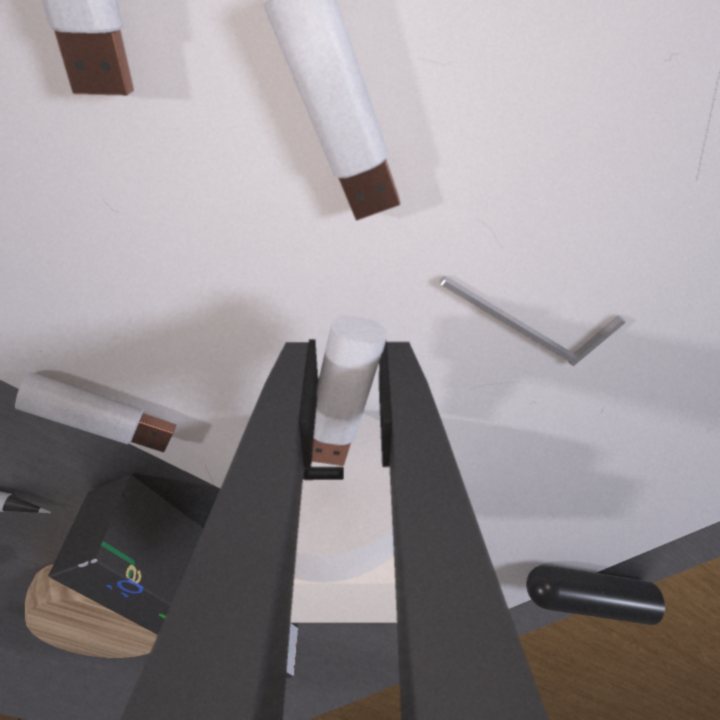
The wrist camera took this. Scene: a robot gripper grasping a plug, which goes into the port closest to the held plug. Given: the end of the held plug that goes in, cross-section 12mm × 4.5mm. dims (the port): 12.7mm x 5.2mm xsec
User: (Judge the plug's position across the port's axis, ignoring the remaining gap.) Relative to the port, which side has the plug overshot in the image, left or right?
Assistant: Right

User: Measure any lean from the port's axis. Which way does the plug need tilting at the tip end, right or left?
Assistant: Right

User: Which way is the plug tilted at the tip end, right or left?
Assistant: Left

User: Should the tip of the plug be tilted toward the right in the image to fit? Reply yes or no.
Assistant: yes
